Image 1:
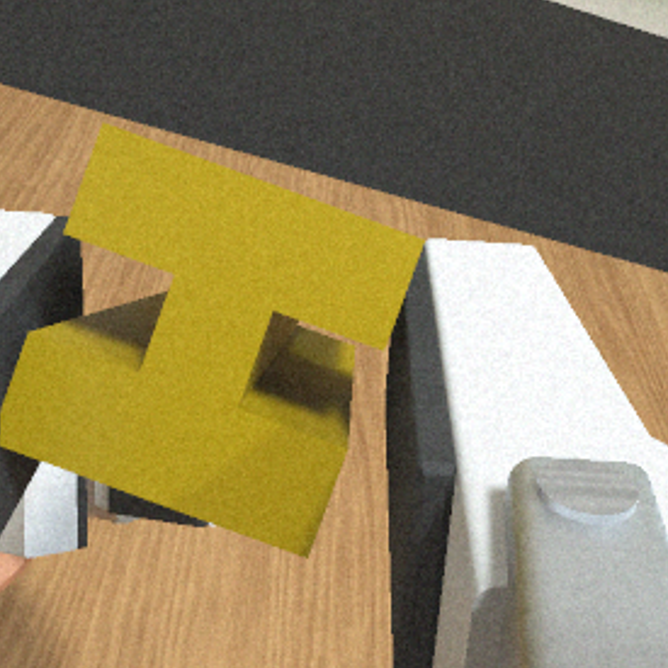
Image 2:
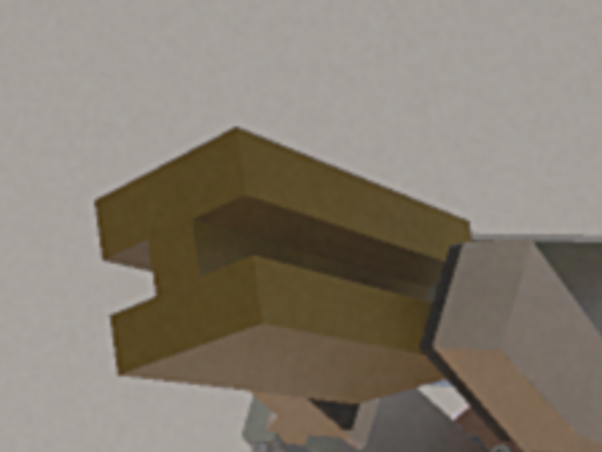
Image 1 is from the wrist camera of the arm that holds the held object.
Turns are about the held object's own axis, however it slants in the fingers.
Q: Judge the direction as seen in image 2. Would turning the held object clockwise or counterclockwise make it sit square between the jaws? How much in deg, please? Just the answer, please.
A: 16° clockwise
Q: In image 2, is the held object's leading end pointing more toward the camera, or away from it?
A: toward
